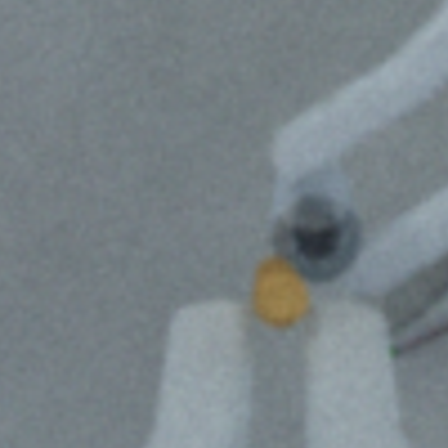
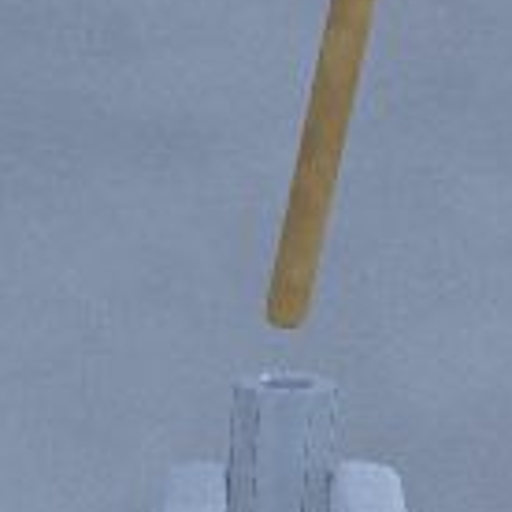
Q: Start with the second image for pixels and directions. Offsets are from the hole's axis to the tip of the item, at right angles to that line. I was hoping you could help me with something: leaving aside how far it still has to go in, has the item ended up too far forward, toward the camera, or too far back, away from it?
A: back
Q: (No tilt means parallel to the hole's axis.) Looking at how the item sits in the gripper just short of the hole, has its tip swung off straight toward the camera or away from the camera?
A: Its tip has swung 5.9° away from the camera.
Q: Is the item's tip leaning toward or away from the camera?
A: It's leaning away from the camera.
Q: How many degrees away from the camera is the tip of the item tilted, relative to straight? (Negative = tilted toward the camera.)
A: 5.9°
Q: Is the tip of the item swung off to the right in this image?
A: No.
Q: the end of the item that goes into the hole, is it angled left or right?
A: left
